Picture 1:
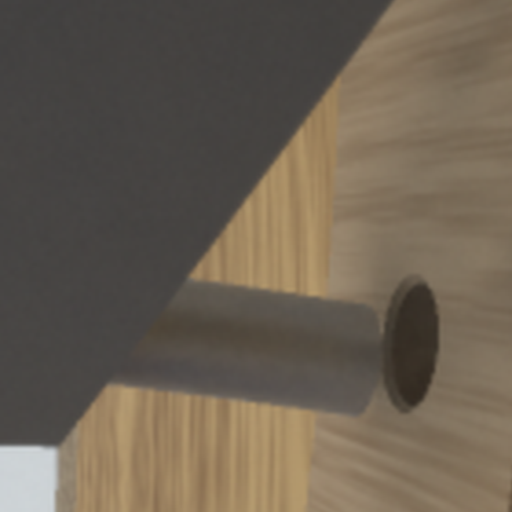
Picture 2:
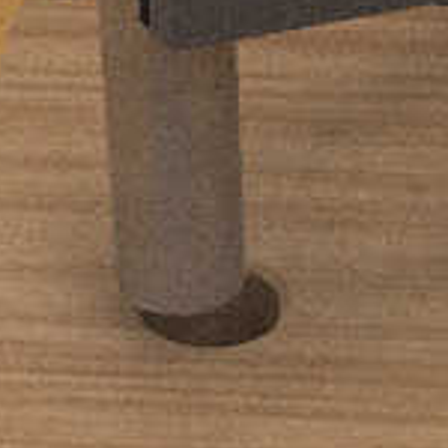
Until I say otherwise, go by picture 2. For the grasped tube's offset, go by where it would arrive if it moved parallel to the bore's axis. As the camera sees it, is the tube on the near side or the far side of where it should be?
the near side
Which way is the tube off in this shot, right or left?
It's off to the left.
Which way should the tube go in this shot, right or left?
It should go right.
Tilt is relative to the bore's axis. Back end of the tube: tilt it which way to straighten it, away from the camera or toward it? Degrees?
Toward the camera, 2°
